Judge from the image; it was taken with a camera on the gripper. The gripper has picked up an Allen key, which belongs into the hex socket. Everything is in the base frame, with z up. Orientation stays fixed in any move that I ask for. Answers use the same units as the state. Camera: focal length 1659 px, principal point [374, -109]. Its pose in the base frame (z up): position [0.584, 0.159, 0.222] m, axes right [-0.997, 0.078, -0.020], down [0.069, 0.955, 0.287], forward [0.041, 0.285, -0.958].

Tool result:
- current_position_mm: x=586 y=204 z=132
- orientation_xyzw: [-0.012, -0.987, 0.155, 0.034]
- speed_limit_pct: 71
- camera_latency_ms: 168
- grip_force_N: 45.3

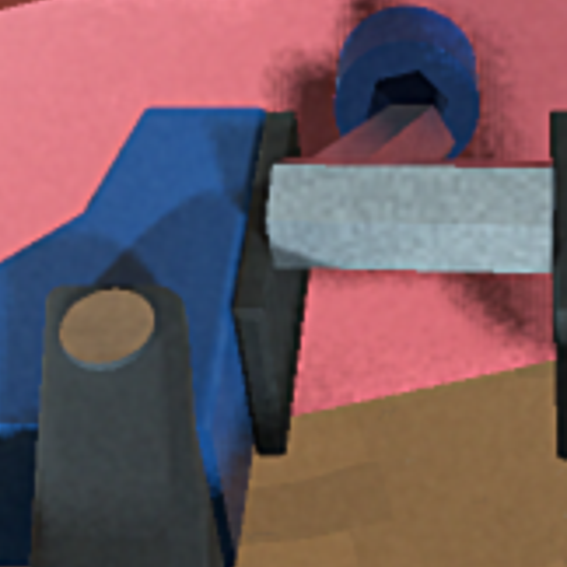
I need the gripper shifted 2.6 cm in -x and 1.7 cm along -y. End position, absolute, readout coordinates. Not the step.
x=560 y=187 z=132
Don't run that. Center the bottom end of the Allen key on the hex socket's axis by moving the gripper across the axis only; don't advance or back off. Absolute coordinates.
x=586 y=204 z=132
